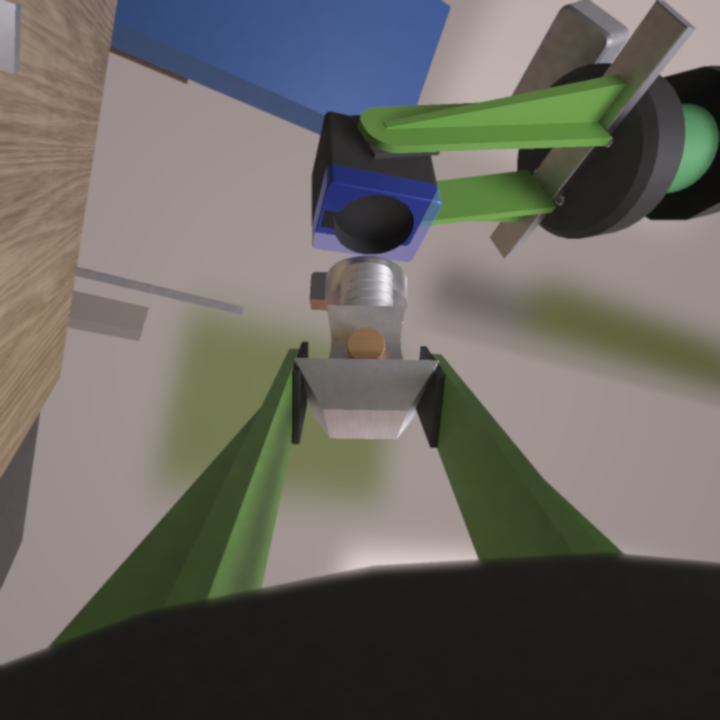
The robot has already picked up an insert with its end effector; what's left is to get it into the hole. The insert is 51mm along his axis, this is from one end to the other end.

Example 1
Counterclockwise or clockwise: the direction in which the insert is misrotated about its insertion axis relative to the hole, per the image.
counterclockwise
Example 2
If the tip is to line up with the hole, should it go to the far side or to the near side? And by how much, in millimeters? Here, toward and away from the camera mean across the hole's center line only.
Near side, 4.0 mm
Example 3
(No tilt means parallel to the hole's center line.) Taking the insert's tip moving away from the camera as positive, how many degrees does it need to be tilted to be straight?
7.4°
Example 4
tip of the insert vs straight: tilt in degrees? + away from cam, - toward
-7.4°
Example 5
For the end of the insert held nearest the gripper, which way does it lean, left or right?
left
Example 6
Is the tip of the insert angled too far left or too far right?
Too far right
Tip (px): [366, 278]
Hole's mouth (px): [374, 226]
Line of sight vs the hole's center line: 44.7 deg
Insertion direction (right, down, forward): [-0.06, -0.87, 0.49]
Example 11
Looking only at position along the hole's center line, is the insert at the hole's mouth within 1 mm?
No
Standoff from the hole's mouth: 19.3 mm
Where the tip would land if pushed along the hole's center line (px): [362, 236]
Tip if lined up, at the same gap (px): [378, 269]
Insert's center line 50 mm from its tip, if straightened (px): [377, 414]
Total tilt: 8.8 deg
